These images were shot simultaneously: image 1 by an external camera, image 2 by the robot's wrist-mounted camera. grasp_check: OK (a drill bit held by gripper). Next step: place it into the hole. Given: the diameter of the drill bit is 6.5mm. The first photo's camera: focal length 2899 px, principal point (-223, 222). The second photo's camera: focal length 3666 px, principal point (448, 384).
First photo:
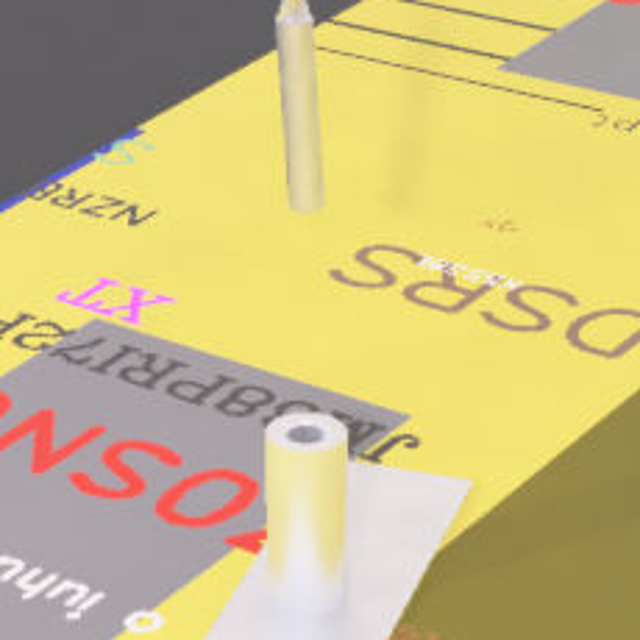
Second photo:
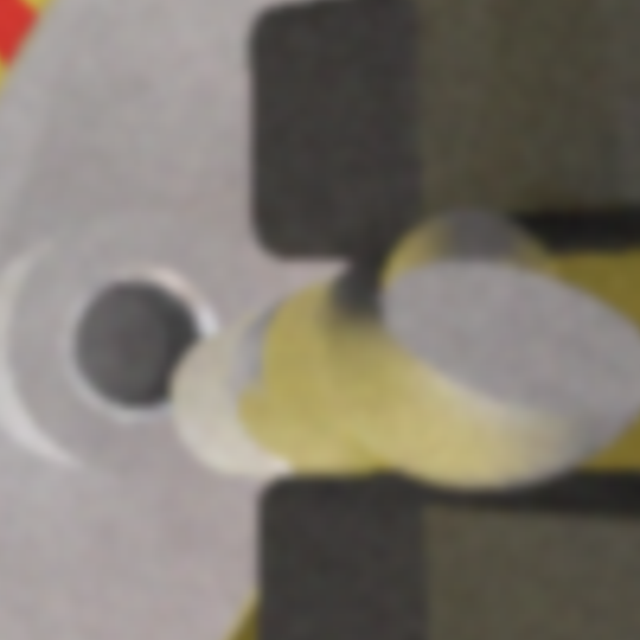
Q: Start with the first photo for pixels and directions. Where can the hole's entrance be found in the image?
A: (306, 432)
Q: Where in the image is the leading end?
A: (307, 207)
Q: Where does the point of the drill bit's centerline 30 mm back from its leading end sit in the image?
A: (296, 53)
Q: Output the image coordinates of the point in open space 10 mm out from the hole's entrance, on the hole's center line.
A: (305, 385)
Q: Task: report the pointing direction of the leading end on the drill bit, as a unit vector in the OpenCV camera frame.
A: [0.14, 0.91, 0.39]
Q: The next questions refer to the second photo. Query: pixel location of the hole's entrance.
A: (140, 344)
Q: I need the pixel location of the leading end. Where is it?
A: (244, 400)
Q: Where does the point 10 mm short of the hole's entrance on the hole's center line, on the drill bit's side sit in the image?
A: (158, 343)
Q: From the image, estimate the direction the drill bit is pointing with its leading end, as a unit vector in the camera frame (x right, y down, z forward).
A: [-0.13, 0.02, 0.99]
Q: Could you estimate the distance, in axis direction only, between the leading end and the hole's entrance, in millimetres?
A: 48 mm
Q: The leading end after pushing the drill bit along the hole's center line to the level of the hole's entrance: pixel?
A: (137, 394)
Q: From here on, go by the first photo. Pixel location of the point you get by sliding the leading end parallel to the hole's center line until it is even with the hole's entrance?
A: (308, 439)
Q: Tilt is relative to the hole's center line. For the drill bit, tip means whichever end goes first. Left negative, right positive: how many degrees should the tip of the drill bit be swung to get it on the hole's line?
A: -3°
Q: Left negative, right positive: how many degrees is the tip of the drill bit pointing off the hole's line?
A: 3°
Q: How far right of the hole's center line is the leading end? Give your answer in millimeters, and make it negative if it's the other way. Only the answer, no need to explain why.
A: 0
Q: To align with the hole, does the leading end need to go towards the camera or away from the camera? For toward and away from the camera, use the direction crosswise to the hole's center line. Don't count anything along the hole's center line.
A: Away
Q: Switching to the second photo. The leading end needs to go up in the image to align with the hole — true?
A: Yes
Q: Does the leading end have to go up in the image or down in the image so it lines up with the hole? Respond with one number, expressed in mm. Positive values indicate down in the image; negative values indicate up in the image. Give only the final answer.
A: -3
